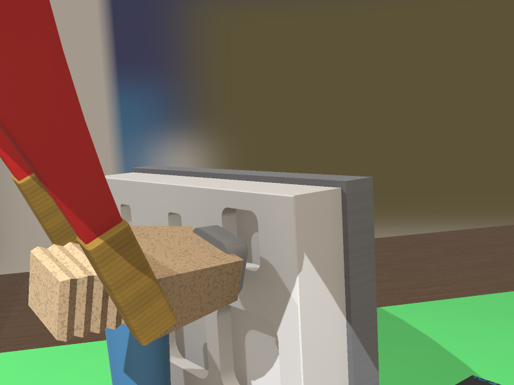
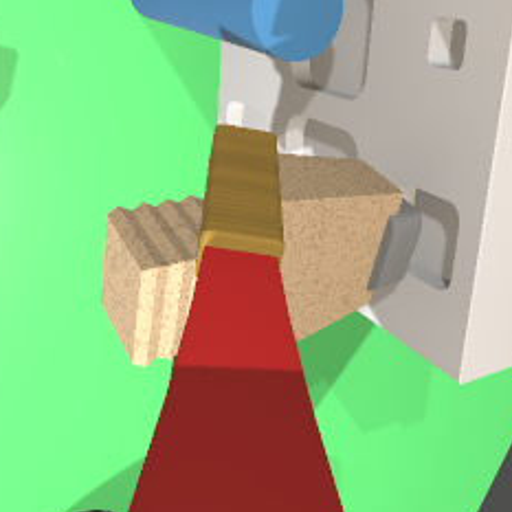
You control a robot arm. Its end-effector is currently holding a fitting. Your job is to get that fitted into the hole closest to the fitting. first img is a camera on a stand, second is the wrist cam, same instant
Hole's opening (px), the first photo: (240, 238)
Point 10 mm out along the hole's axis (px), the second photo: (392, 241)
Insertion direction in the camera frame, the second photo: [0.85, -0.08, 0.52]
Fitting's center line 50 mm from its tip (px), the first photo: (107, 281)
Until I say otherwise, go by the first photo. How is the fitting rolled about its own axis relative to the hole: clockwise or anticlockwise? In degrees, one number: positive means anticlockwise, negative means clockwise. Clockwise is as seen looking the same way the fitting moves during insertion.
-15
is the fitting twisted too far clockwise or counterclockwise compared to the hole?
clockwise
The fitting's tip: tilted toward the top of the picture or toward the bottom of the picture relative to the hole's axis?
Down
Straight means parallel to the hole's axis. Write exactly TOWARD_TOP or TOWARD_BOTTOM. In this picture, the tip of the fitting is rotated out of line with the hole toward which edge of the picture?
TOWARD_BOTTOM
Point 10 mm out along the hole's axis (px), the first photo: (219, 243)
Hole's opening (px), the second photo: (422, 235)
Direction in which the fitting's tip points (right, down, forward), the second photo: [0.83, -0.11, 0.54]
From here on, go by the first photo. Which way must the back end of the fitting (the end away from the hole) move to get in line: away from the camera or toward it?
Away from the camera
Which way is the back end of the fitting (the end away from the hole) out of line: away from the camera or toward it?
Toward it
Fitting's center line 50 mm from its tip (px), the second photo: (215, 266)
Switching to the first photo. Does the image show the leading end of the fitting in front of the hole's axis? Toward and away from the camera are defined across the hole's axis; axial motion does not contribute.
No
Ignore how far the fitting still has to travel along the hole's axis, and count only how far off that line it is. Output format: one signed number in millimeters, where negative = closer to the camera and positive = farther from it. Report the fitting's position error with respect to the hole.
2.3
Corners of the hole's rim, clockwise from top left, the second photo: (397, 179), (461, 206), (449, 296), (387, 261)
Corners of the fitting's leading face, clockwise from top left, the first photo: (215, 223), (249, 243), (241, 295), (208, 272)
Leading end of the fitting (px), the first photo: (228, 258)
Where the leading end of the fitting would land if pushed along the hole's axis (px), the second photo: (404, 224)
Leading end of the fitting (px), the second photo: (386, 227)
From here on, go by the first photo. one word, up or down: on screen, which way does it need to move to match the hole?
up
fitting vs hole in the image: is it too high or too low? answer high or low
low
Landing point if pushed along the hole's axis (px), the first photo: (240, 256)
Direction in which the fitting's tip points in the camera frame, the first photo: [0.76, -0.08, 0.64]
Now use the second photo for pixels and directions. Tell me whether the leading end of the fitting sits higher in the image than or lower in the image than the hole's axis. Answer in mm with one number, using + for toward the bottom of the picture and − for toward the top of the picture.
-3.5
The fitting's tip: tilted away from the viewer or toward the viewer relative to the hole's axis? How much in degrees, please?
Away, 1°
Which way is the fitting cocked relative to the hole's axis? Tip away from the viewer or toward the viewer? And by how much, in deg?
Away, 1°
